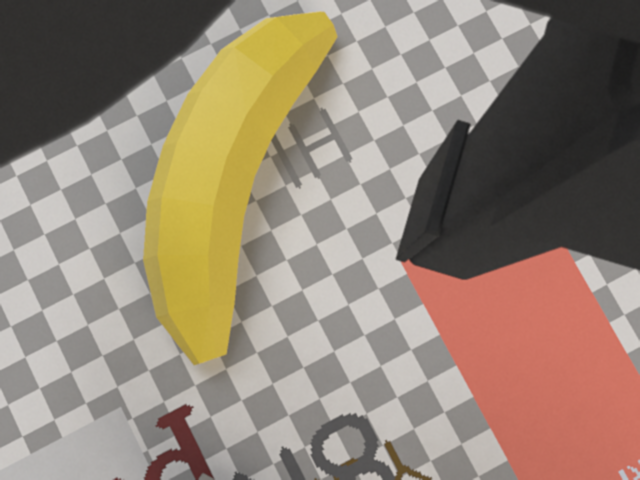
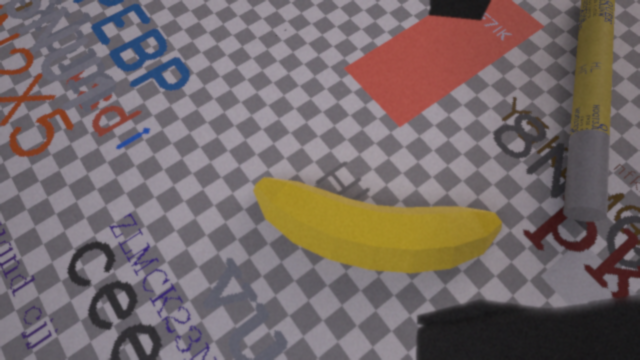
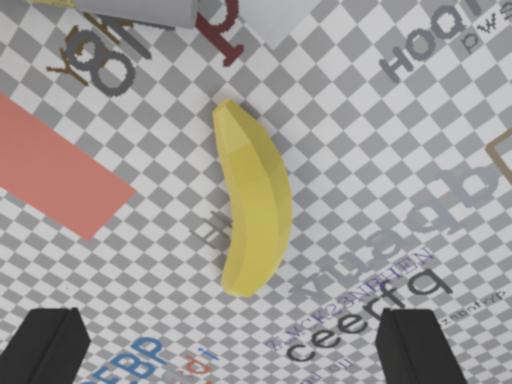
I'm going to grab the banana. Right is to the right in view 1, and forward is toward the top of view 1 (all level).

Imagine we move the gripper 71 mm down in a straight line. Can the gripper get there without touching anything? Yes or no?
Yes
